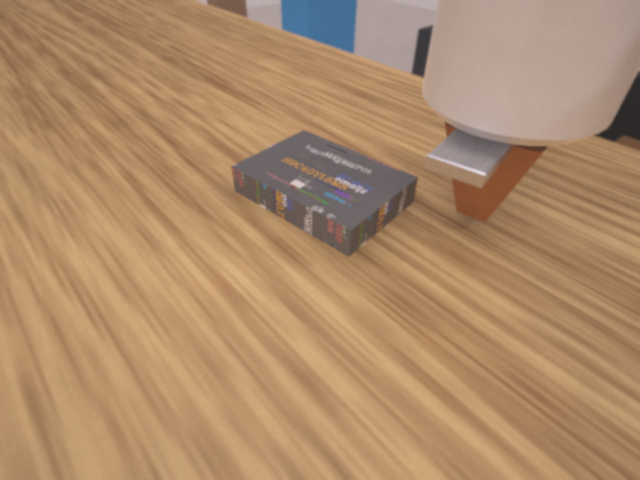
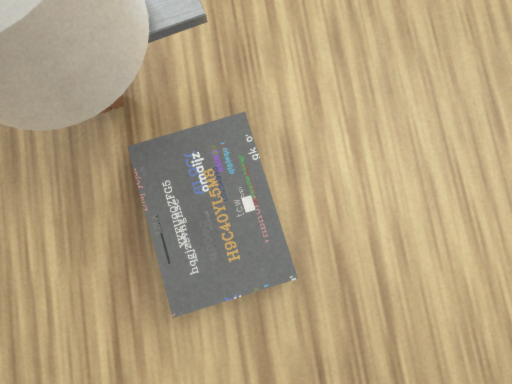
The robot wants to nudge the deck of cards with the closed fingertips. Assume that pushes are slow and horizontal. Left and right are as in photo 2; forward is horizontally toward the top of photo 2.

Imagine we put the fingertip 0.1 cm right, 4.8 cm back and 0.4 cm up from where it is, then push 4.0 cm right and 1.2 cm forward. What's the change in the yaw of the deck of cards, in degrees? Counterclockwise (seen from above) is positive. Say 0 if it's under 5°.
-27
